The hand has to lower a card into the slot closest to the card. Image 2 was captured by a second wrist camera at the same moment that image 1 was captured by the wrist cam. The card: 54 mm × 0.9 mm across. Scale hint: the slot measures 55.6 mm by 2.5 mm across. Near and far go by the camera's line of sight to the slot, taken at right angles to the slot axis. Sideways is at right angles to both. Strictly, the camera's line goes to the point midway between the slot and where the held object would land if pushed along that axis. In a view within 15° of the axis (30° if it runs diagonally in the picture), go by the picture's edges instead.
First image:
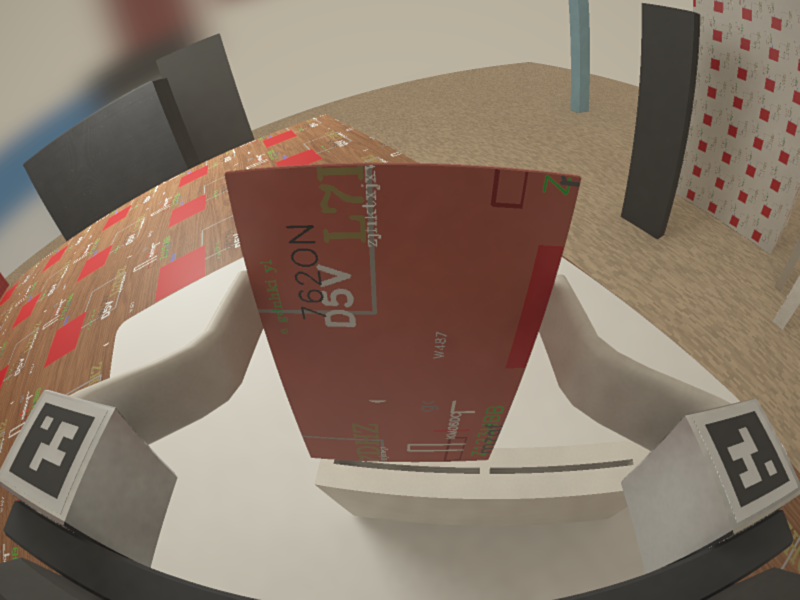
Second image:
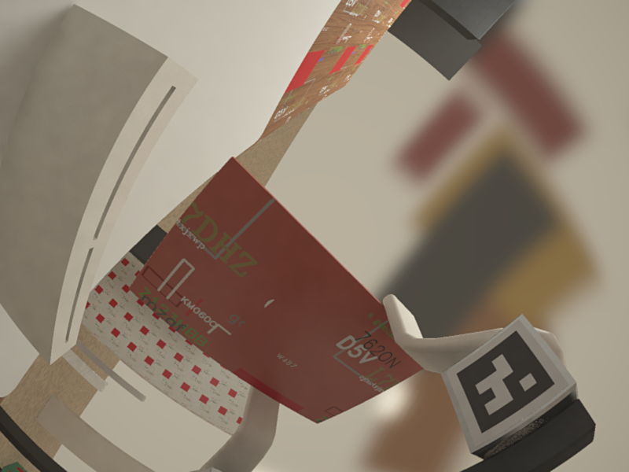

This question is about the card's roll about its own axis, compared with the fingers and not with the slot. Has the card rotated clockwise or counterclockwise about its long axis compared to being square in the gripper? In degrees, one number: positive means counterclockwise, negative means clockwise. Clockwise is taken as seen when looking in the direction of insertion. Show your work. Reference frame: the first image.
Across its tip, its midline runs from (315, 457) to (483, 459)
Square in the fingers, that would run from (315, 457) to (483, 459)
So it's rolled about 0°
Answer: 0
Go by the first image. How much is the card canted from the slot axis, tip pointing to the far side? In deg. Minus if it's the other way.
-2
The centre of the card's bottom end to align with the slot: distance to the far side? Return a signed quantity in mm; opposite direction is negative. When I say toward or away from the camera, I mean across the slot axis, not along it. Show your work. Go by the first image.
The first image: tip at (399, 461), slot at (404, 467)
The second image: tip at (168, 232), slot at (125, 168)
Let g be the gap along the axis, d the offset away from the first image's camera, and s the offset to the right in the first image
s ≈ -0.4 mm
In the first image it looks 2.5 mm out along the axis: 0.36 g + 0.93 d = 2.5
In the second image it looks 19.3 mm out along the axis: 0.85 g + 0.31 d + 0.43 s = 19.3
Solving: g = 25.5 mm, d = -7.2 mm
Answer: +7.2
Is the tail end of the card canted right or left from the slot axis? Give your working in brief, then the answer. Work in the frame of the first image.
Tip at (399, 461)
50 mm back along its center line: (400, 346)
If it were straight, that would be at (356, 368)
The difference has a component of 50.2 px right
At about 5.19 px/mm, that's 50.2 / 5.19 = 9.7 mm
Its tail end leans asin(9.7 / 50) = 11° that way, so its tip points left
Answer: right
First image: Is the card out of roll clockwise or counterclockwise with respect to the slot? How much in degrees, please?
8° counterclockwise
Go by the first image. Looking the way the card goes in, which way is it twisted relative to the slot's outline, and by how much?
Counterclockwise, 8°
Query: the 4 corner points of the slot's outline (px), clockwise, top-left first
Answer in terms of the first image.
(334, 458), (480, 467), (479, 473), (333, 463)
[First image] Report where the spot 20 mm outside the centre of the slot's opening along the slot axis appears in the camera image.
(394, 448)
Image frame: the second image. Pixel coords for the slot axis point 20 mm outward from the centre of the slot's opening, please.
(170, 206)
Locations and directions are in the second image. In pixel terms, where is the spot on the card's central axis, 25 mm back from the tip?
(237, 295)
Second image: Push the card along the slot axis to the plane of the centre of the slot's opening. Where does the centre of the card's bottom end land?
(107, 178)
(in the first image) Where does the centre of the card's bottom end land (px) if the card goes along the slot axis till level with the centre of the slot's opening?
(411, 484)
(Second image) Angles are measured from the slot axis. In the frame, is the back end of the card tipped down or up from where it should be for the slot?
down
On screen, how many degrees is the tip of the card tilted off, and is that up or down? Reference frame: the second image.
5°, up
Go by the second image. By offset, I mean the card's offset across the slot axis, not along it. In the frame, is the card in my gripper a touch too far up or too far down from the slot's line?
down
